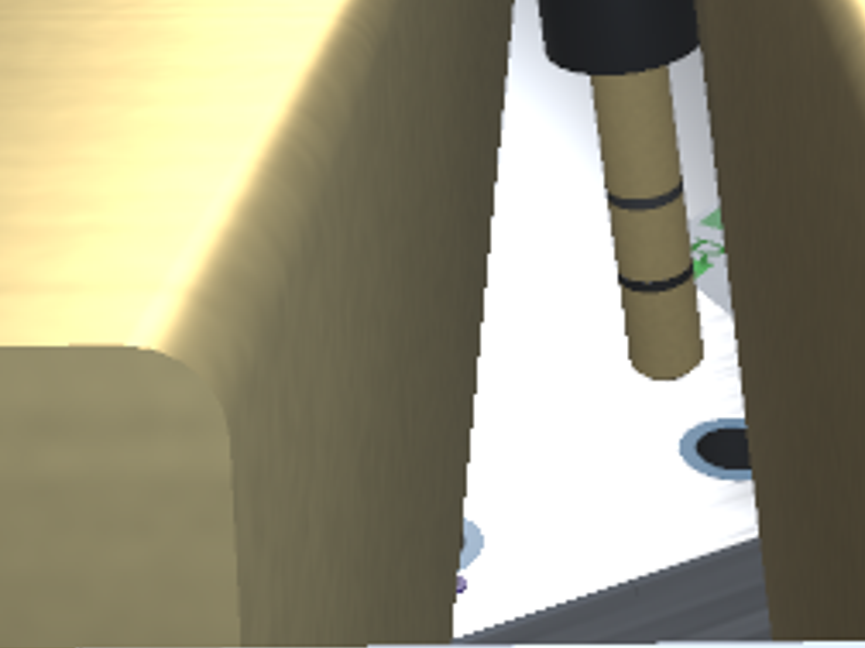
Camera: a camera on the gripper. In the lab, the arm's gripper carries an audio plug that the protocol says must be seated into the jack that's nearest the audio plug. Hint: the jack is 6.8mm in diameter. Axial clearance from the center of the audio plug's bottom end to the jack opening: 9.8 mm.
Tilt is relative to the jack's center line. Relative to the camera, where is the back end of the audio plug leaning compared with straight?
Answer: Toward the camera
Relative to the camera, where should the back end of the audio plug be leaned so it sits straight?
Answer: Away from the camera
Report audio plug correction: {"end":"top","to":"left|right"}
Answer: {"end":"top","to":"right"}
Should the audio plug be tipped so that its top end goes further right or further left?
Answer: right
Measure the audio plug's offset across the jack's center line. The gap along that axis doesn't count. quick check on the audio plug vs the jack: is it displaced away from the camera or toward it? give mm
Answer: toward the camera, 4.0 mm
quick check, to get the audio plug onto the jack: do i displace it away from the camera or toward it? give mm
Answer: away from the camera, 4.0 mm
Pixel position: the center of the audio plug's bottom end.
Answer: (668,366)
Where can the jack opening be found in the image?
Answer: (734,448)
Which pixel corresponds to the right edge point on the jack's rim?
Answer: (773,450)
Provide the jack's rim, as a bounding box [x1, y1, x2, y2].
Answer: [695, 427, 773, 470]
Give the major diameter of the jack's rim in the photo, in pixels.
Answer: 78 px
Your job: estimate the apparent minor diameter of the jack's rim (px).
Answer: 43 px
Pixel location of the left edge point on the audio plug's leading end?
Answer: (641,368)
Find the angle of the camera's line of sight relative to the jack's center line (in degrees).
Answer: 59 degrees
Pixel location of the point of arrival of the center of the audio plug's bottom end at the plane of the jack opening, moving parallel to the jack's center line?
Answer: (666,472)
